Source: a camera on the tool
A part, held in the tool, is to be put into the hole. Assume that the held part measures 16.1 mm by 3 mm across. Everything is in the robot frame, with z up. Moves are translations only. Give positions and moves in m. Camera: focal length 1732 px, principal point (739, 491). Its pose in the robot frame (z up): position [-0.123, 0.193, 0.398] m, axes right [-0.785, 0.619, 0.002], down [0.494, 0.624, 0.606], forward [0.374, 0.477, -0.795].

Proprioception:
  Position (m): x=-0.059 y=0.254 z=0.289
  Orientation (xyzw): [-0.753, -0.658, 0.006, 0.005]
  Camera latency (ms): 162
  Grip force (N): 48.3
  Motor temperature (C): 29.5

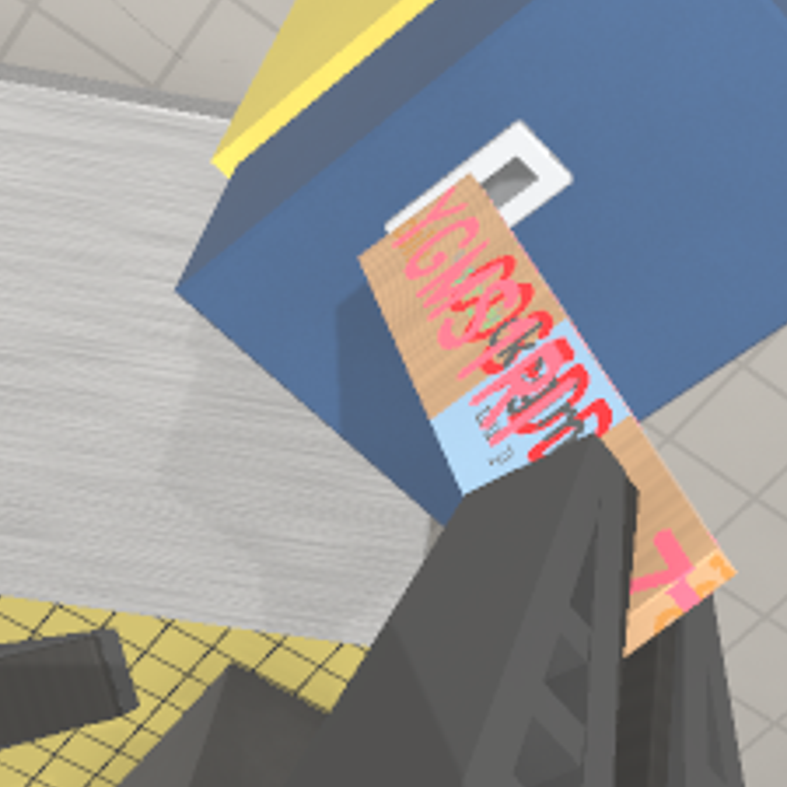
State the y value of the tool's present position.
0.254 m
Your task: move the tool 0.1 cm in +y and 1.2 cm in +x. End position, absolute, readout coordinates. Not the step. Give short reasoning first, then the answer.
Now at x=-0.059 y=0.254 z=0.289
Move by x=0.012 y=0.001 z=0.000
x: -0.059 + 0.012 = -0.047
y: 0.254 + 0.001 = 0.255
z: 0.289 + 0.000 = 0.289
Final answer: x=-0.047 y=0.255 z=0.289
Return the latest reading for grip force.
48.3 N
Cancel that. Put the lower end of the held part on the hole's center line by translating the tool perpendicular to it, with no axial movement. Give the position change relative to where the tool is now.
x=0.000 y=0.007 z=0.000
